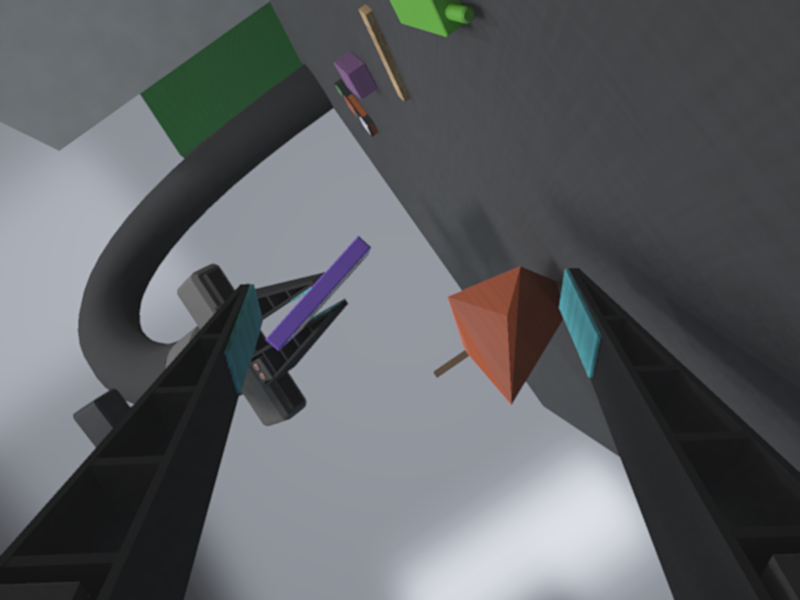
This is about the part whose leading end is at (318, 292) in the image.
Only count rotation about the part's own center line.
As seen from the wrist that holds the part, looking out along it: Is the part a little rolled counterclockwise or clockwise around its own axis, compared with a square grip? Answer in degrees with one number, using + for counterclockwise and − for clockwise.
-16
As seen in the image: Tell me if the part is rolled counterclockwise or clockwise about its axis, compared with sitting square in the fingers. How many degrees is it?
Counterclockwise, 16 degrees
